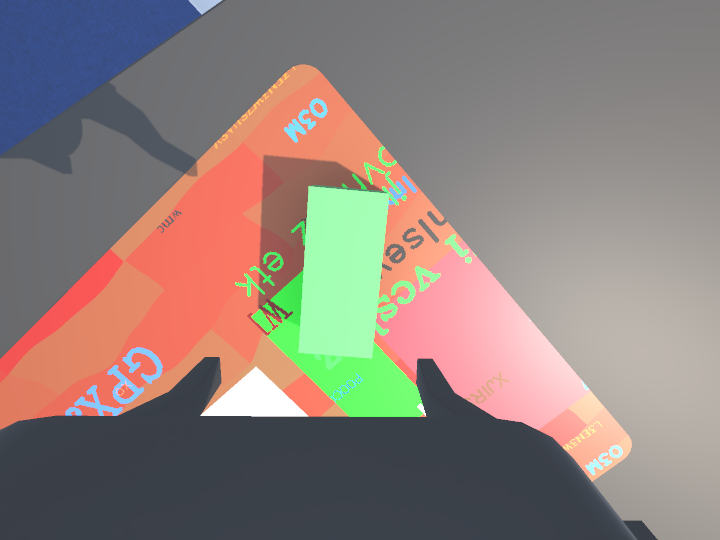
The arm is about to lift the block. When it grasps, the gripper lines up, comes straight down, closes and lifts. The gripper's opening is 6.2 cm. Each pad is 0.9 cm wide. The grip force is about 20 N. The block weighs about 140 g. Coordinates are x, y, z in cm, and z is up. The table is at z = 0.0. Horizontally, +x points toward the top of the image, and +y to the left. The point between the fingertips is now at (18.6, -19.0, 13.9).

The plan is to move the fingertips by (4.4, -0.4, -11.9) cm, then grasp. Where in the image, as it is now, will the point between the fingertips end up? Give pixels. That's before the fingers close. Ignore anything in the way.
(341, 205)

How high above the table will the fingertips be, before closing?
2.0 cm

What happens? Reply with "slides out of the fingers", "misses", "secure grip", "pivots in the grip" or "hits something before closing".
secure grip

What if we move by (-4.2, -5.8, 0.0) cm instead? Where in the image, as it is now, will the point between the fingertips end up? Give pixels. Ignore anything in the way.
(490, 481)

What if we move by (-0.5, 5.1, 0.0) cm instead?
(158, 387)

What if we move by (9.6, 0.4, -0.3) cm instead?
(297, 38)

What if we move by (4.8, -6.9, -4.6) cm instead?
(497, 206)

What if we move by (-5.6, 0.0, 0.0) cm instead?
(322, 517)

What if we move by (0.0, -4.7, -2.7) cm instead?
(447, 337)

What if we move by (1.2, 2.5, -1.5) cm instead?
(250, 317)

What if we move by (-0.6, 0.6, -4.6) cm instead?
(313, 333)
